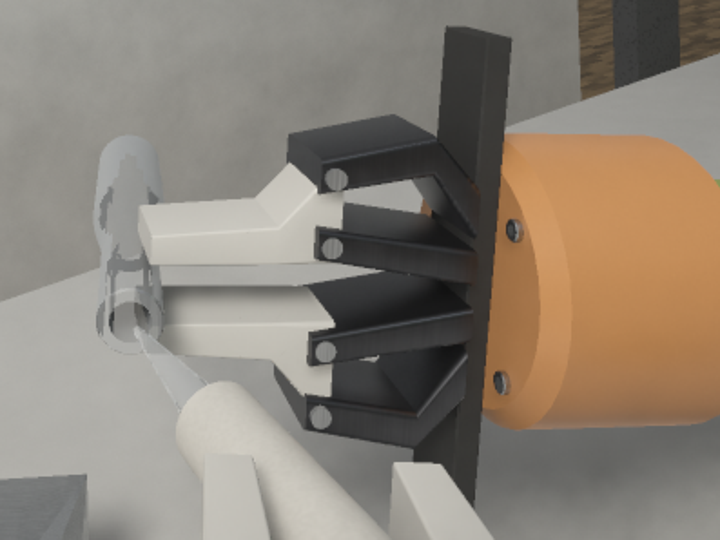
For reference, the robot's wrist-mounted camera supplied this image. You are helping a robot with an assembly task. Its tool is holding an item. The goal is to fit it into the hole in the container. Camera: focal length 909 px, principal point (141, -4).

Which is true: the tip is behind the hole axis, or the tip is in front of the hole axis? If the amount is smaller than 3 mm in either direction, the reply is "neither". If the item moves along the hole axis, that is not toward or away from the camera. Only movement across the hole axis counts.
neither
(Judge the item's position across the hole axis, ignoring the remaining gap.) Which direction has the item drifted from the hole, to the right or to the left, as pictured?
It has drifted to the right.
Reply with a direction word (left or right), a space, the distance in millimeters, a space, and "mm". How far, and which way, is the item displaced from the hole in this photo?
right 1.3 mm
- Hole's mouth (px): (130, 322)
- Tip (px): (136, 330)
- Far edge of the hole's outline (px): (130, 342)
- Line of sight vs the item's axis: 32 deg
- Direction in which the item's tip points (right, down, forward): [-0.36, -0.07, 0.93]
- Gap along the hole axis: 4.1 mm
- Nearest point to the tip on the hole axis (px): (130, 331)
